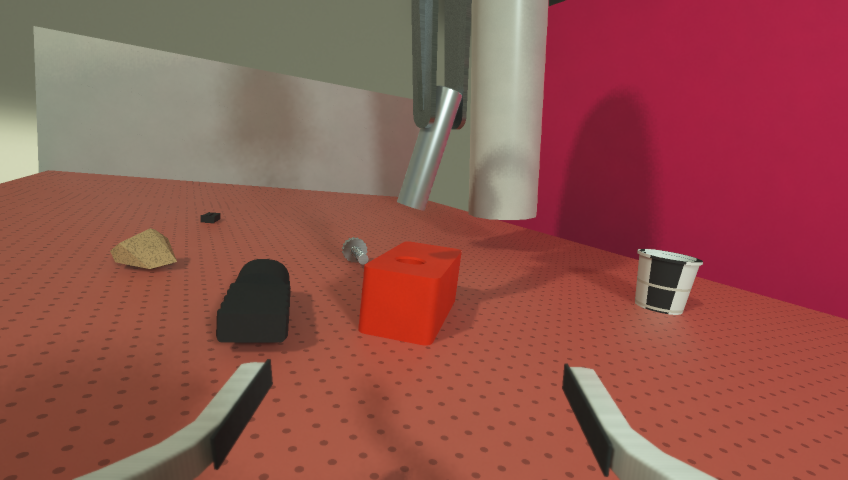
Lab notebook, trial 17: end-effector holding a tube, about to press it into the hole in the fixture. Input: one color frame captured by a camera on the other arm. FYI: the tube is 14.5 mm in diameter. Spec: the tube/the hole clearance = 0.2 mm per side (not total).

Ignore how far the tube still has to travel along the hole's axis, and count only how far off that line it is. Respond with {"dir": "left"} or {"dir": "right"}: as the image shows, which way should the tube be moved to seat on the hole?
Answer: {"dir": "right"}

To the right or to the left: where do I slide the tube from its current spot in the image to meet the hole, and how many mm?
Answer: To the right, 3.0 mm

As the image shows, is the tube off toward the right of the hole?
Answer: No

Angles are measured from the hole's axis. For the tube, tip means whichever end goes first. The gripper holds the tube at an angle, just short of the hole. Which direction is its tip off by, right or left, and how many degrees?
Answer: Left, 12 degrees

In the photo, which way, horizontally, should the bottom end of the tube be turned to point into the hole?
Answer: Right

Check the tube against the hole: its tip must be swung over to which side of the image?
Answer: Right
